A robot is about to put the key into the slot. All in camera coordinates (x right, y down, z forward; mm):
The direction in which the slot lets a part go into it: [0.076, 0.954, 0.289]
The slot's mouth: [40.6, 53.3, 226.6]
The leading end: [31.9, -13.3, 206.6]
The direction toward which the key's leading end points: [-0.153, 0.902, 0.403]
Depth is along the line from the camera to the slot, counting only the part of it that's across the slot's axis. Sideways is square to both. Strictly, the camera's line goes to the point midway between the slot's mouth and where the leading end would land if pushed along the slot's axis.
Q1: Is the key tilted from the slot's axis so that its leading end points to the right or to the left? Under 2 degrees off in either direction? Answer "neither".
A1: Left
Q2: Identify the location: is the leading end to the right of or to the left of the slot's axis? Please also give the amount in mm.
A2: Left, 3.4 mm
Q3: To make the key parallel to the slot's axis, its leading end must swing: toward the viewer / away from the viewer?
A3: Toward
